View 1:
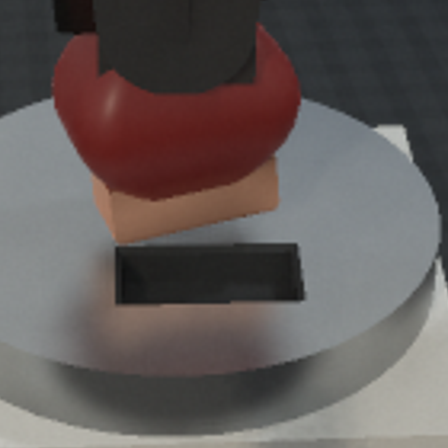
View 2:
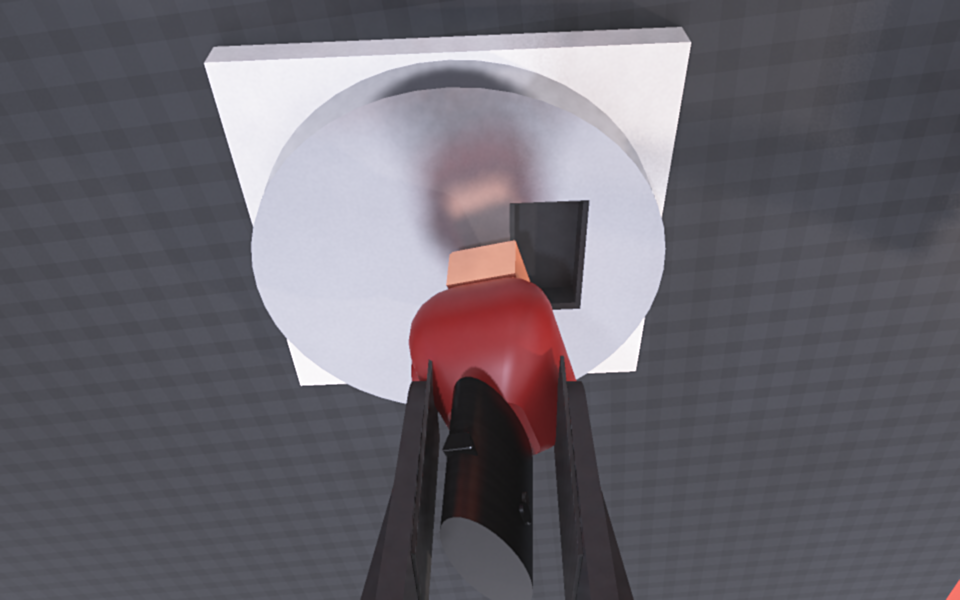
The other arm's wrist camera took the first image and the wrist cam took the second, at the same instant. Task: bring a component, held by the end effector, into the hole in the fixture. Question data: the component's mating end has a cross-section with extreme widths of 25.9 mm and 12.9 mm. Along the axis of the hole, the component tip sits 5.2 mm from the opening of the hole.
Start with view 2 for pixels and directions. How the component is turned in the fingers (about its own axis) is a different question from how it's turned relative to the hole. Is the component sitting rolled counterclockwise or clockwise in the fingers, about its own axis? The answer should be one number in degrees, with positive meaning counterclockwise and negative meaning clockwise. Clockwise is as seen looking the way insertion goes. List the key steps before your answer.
Across its leading end, its midline runs from (472, 294) to (531, 284)
Square in the fingers, that would run from (470, 289) to (532, 290)
So it's rolled about 16° counterclockwise
Answer: 16

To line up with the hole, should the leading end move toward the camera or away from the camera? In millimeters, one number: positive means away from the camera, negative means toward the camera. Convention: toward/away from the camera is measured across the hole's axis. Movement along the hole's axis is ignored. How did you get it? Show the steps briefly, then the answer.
View 2: leading end at (501, 289), hole at (547, 259)
View 1: leading end at (187, 209), hole at (209, 273)
Let g be the gap along the axis, d the offset away from view 2's camera, and s the offset to the right in view 2
s ≈ -9.9 mm
In view 2 it looks 4.5 mm out along the axis: 0.64 g + 0.77 d + 0.04 s = 4.5
In view 1 it looks 9.8 mm out along the axis: 0.81 g - 0.09 d - 0.58 s = 9.8
Solving: g = 5.2 mm, d = 2.0 mm
Answer: -2.0

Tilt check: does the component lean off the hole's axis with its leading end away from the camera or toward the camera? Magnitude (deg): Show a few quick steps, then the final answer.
Leading end at (501, 289)
50 mm back along its center line: (491, 526)
If it were straight, that would be at (518, 511)
The difference has a component of 14.9 px away from the camera
At about 3.58 px/mm, that's 14.9 / 3.58 = 4.2 mm
Its back end leans asin(4.2 / 50) = 5° that way, so its leading end points toward the camera
Answer: 5 deg toward

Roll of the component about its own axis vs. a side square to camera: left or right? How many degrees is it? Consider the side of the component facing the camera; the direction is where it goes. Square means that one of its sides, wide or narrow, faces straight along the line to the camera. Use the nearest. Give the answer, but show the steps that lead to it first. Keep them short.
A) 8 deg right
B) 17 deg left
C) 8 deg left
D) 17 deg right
Across its leading end, its midline runs from (472, 294) to (531, 284)
Square to the camera, that would run from (470, 288) to (531, 291)
So it's rolled about 17° left
Answer: B

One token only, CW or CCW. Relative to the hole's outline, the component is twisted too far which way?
CCW

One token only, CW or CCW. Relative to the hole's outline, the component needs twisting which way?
CW
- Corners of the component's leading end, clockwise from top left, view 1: (100, 209), (250, 176), (275, 209), (119, 245)
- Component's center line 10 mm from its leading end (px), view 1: (181, 152)
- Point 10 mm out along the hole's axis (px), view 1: (210, 218)
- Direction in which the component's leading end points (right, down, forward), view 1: [0.04, 0.90, 0.43]
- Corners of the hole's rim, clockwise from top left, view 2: (514, 207), (584, 204), (576, 305), (514, 308)
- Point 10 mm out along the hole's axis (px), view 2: (552, 292)
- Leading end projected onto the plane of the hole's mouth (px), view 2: (500, 273)
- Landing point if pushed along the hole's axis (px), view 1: (187, 237)

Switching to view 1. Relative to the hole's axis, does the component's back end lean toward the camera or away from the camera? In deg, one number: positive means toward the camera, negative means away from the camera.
-5

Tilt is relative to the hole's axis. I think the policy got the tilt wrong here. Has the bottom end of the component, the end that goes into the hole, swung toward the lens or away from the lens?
toward
